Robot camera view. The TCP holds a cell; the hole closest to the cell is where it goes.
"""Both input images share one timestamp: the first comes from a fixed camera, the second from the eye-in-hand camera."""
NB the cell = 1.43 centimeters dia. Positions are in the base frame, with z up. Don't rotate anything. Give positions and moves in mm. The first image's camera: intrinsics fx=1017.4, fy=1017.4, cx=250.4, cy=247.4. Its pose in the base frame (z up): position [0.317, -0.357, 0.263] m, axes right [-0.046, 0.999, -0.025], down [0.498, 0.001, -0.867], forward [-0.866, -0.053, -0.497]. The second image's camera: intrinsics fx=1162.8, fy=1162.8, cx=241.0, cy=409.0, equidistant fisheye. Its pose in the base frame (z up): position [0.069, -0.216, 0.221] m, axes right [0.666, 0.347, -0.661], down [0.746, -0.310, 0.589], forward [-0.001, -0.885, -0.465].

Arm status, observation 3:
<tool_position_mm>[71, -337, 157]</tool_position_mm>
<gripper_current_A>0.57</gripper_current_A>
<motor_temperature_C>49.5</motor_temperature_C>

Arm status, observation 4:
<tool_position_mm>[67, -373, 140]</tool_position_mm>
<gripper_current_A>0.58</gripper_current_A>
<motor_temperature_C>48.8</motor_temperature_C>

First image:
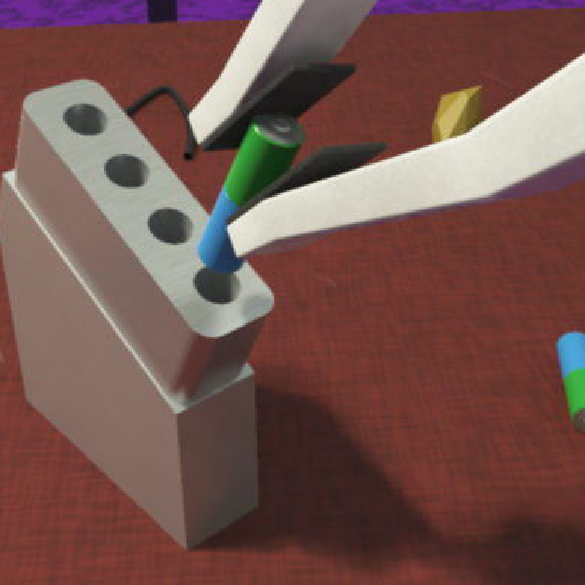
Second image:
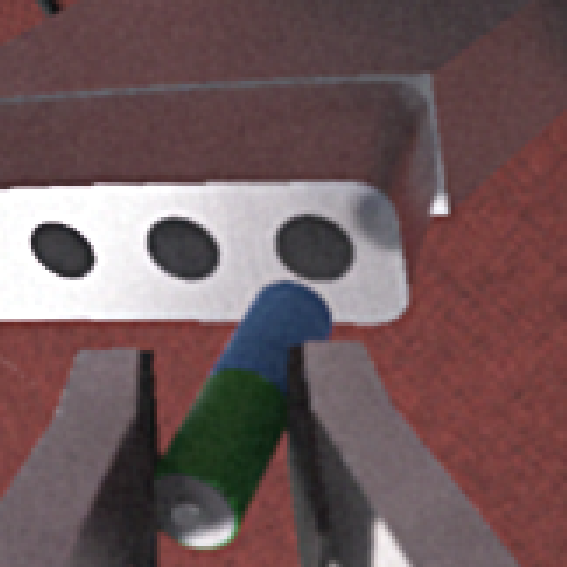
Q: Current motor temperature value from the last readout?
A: 48.8 C
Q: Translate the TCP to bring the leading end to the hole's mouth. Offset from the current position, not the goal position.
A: [-6, -2, -14]
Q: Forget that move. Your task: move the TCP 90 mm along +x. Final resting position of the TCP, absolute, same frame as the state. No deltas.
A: [157, -373, 140]
